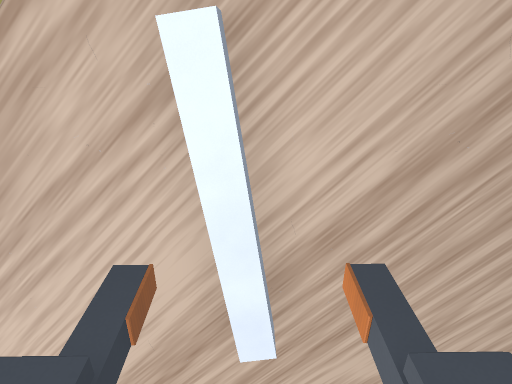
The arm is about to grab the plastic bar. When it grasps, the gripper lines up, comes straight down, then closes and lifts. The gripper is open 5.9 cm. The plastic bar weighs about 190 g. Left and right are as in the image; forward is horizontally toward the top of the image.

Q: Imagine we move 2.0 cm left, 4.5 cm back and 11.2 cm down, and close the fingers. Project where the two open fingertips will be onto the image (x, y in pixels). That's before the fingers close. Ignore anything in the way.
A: [177, 220] and [264, 220]

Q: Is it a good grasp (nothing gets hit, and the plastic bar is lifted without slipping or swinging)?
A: Yes
